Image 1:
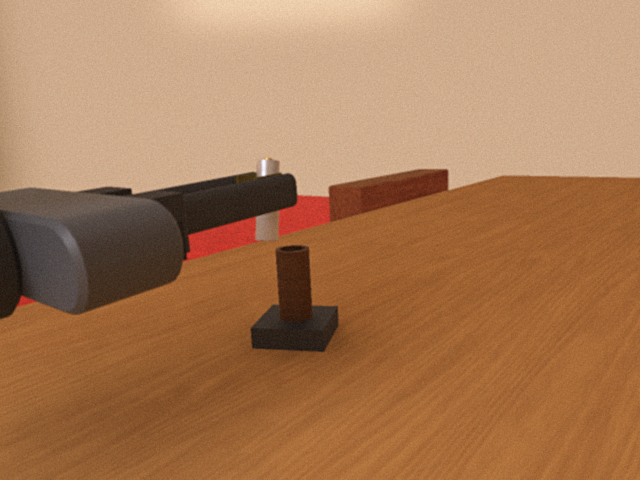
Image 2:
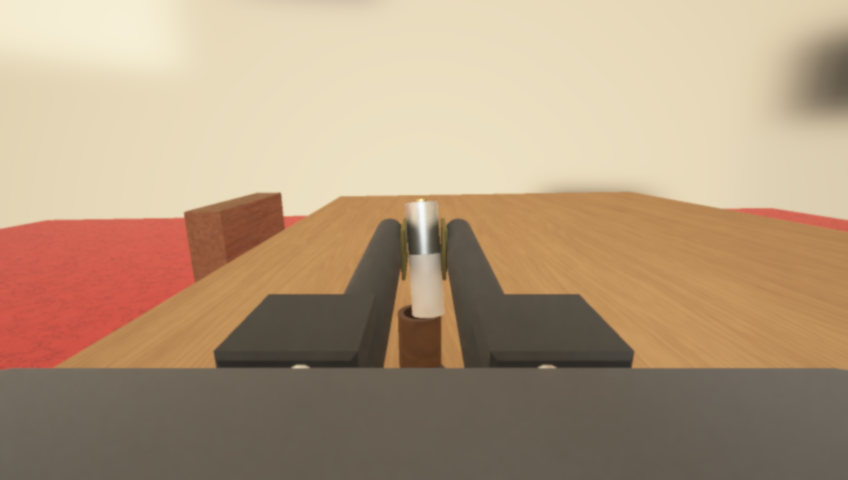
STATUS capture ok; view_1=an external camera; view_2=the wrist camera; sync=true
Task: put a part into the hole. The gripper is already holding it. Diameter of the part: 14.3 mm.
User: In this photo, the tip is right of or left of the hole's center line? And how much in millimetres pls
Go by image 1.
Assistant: Left, 16 mm
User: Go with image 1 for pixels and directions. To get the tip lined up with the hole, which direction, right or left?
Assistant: Right
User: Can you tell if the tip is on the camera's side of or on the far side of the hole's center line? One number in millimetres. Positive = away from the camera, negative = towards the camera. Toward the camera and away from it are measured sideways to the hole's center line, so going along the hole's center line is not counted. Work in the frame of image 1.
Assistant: -23
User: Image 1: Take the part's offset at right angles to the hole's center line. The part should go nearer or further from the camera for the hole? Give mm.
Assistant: Further, 23 mm.
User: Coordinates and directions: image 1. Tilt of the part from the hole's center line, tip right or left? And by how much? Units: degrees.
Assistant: Left, 5°
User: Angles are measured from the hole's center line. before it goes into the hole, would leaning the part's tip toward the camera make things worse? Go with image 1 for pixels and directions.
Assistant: yes
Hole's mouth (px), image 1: (292, 248)
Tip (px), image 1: (267, 240)
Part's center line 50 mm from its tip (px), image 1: (268, 160)
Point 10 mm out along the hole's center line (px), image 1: (291, 234)
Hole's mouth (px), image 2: (419, 312)
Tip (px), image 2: (428, 314)
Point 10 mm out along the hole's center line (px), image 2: (419, 294)
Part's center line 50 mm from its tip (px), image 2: (421, 202)
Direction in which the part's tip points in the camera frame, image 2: [0.06, 1.00, 0.06]
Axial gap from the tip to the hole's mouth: 11 mm
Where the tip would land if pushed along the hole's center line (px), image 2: (428, 337)
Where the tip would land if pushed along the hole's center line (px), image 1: (268, 257)
